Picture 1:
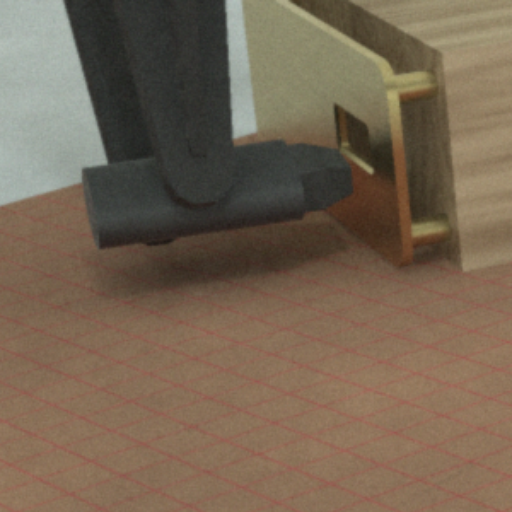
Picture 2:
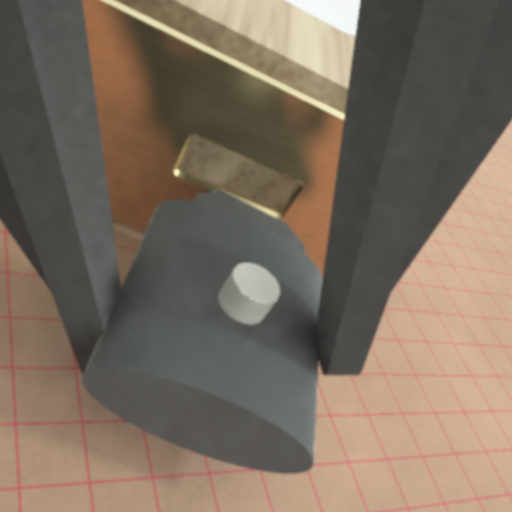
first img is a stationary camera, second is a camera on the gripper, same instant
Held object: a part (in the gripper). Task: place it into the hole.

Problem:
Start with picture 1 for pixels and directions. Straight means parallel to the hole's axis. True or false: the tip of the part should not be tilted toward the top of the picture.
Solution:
False
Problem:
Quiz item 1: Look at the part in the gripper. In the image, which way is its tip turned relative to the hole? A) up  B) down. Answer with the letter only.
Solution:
B
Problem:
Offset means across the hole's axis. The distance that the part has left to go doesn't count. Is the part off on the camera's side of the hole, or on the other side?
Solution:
the camera's side
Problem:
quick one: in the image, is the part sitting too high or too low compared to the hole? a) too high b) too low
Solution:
b
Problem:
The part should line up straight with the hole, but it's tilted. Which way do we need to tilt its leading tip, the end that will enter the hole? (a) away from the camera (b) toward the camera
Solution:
a
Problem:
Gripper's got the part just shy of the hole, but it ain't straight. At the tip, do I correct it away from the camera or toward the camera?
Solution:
Away
